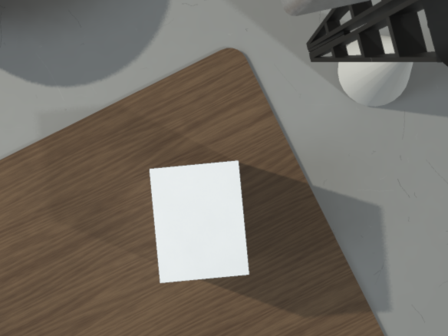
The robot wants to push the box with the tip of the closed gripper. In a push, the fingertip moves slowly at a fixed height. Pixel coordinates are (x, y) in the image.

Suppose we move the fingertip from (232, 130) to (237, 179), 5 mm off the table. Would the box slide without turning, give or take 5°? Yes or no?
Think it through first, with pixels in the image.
In the image, it goes mostly down.
The center of mass is at (201, 218).
The push's line passes right of the center of mass.
Pushing down, right of the center of mass, turns it clockwise.
Answer: No
